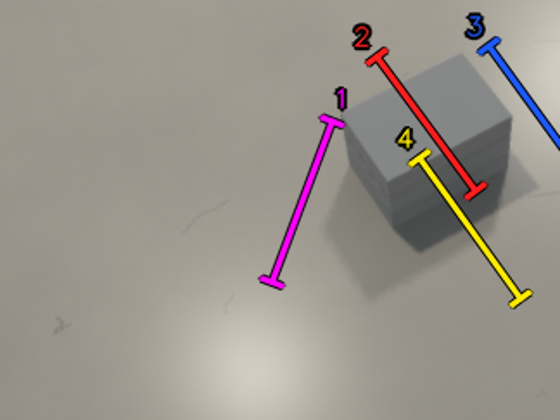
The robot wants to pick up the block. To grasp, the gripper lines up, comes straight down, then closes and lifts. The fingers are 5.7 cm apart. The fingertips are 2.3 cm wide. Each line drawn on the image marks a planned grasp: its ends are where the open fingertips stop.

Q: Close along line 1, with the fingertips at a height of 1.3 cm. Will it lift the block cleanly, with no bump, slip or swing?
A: No
